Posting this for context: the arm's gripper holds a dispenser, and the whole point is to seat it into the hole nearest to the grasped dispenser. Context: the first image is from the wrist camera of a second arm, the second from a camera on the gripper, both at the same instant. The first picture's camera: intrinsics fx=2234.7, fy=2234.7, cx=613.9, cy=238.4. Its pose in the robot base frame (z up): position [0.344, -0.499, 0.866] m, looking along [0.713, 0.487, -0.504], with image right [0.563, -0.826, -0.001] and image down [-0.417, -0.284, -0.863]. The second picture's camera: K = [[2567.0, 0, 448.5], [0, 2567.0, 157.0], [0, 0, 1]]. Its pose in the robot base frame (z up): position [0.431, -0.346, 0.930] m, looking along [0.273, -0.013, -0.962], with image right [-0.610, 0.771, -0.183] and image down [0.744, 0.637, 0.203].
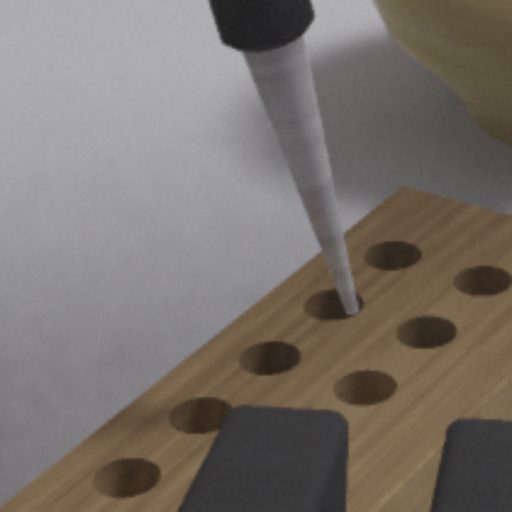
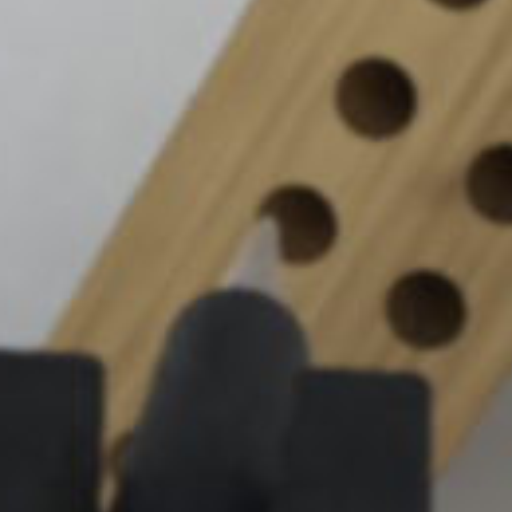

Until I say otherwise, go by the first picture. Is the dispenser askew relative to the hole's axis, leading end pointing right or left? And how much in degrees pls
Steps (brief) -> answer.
Leading end at [352, 311]
30 mm back along its center line: [280, 70]
If it were straight, that would be at [335, 66]
The difference has a component of 54.8 px left
At about 9.7 px/mm, that's 54.8 / 9.7 = 5.6 mm
Its back end leans asin(5.6 / 30) = 11° that way, so its leading end points right
Answer: Right, 11°

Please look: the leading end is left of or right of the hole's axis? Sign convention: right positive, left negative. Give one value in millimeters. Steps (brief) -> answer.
Leading end at [352, 311], hole at [365, 387]
Gap along the axis ≈ 12.1 mm
Pushed straight in, it lands at [358, 401]
Its miss has a component of 7.3 px left
Scale that way ≈ 8.84 px/mm
Offset = 7.3 / 8.84 = 0.8 mm
Answer: -0.8

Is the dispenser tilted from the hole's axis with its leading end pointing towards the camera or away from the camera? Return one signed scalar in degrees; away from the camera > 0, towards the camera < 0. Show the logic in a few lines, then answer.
If it were straight, the dispenser would be seen about 58° from end-on
It's seen about 61° from end-on
Its back end leans 61 - 58 = 3° away from the camera, so its leading end points towards the camera
Answer: -3

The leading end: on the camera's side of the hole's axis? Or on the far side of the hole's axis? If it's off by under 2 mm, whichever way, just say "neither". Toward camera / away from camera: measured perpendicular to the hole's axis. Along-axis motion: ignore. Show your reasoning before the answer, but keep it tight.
The first picture: leading end at [352, 311], hole at [365, 387]
The second picture: leading end at [268, 225], hole at [296, 224]
Let g be the gap along the axis, d the offset away from the first picture's camera, and s the offset to the right in the first picture
s ≈ -0.8 mm
In the first picture it looks 8.5 mm out along the axis: 0.83 g + 0.56 d = 8.5
In the second picture it looks -1.6 mm across the axis (down is positive): 0.76 d - 0.65 s = -1.6
Solving: g = 12.1 mm, d = -2.8 mm
Answer: Camera's side
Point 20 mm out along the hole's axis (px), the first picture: [354, 236]
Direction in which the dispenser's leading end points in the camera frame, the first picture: [0.19, 0.85, 0.49]
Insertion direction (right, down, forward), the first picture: [0.00, 0.86, 0.50]
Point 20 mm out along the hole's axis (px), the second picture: [235, 283]
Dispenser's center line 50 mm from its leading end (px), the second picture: [218, 431]
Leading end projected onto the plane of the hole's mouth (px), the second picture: [303, 192]
